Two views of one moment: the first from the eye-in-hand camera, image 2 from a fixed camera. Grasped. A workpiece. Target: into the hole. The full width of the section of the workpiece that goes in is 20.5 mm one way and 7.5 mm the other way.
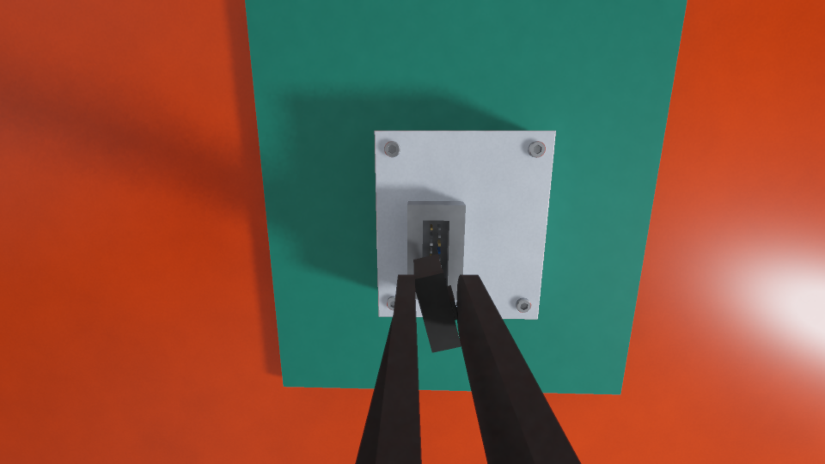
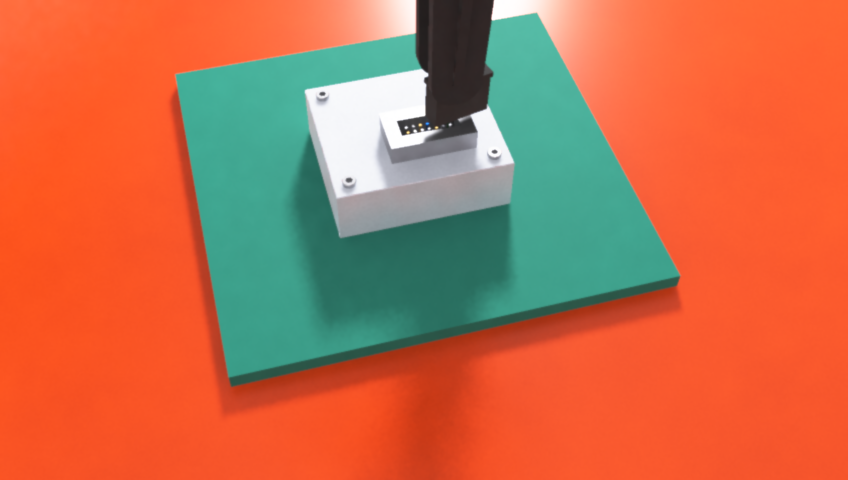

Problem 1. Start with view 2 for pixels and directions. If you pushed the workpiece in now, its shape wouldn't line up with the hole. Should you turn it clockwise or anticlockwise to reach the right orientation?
Turn it clockwise.
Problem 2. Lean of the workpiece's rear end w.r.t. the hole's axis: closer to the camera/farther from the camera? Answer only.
farther
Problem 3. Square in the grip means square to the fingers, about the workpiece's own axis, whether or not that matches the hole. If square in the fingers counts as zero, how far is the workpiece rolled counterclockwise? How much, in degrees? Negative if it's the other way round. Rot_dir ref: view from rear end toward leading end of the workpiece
14
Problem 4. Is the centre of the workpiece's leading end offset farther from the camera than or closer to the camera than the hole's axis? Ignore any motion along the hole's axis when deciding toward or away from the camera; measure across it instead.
farther
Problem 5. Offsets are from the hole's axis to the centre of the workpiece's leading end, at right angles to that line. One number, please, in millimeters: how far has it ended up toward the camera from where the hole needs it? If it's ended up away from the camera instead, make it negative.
-2.3 mm
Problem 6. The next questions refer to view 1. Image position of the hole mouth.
(435,254)
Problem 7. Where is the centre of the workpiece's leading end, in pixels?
(433,287)
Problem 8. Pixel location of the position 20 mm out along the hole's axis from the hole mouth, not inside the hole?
(438,278)
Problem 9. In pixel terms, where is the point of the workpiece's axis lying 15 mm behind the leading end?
(437,311)
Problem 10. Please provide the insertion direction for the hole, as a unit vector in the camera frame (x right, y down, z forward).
[0.03, -0.24, 0.97]
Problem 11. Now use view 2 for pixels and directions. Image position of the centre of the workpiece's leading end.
(455,112)
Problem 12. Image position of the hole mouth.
(428,122)
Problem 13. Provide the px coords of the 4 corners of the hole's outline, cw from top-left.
(395,120), (454,109), (461,125), (401,136)
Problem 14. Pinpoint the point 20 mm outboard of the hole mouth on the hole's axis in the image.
(429,78)
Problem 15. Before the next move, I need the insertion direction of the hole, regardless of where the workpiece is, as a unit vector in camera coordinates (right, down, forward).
[-0.01, 0.63, 0.78]
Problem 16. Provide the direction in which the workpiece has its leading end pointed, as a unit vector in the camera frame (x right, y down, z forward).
[-0.04, 0.66, 0.75]
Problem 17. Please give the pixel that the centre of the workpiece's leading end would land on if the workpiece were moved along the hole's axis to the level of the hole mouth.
(455,118)
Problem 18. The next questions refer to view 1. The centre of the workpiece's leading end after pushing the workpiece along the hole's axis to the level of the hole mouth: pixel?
(433,283)
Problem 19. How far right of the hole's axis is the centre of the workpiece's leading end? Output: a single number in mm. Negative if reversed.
-1.6
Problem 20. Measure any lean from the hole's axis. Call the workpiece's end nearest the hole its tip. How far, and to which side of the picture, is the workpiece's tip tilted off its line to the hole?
2° to the left
